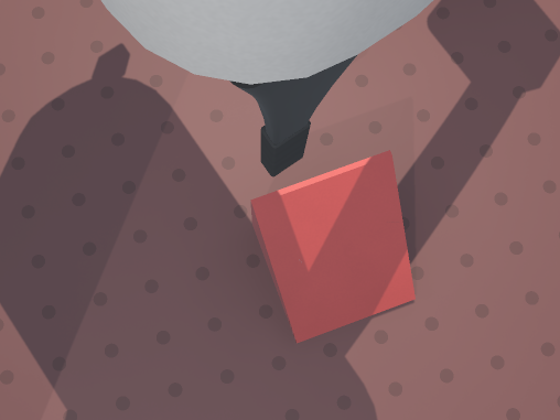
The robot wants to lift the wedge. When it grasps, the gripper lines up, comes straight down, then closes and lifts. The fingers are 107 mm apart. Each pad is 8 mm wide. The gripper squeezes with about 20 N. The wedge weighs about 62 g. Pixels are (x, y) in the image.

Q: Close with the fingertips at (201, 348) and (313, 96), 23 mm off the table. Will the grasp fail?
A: Yes.
